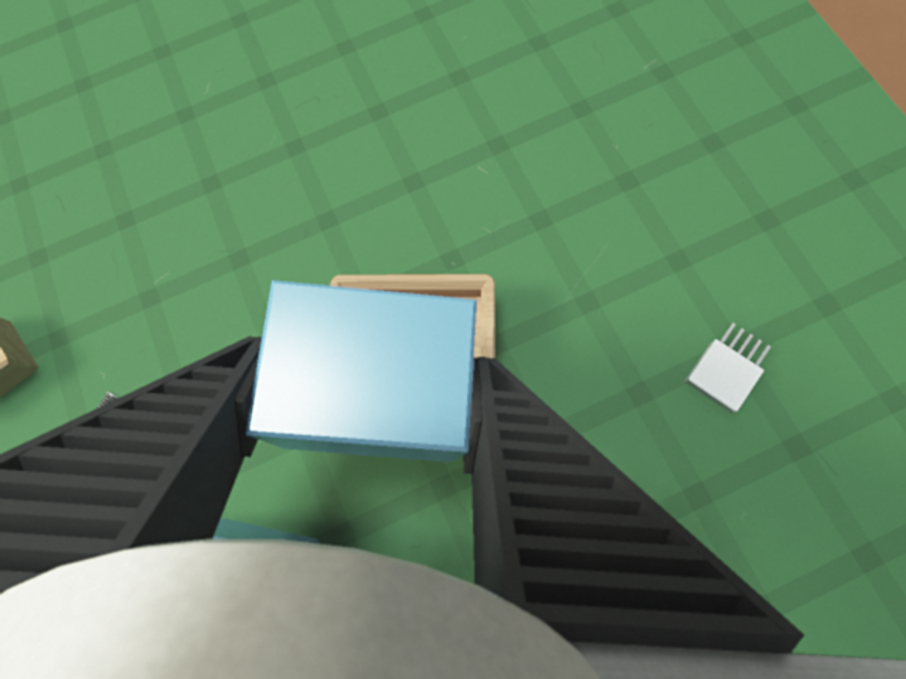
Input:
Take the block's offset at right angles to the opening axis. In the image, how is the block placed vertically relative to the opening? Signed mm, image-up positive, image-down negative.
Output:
-18 mm

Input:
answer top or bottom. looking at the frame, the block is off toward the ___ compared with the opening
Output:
bottom

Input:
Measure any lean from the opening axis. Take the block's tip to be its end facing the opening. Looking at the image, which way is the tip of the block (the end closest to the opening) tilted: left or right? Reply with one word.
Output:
left

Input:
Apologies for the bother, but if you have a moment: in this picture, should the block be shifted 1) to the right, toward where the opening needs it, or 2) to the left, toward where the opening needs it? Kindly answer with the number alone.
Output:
1

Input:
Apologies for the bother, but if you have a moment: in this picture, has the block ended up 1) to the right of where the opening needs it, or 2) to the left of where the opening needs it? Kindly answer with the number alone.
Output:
2

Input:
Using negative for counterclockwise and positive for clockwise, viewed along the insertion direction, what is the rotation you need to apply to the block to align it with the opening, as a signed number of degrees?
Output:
-3°

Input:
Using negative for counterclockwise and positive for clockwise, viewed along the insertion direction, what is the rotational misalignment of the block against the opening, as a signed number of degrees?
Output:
+3°

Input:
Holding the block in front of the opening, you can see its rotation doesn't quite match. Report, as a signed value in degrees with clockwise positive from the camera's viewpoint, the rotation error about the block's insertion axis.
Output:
+3 degrees
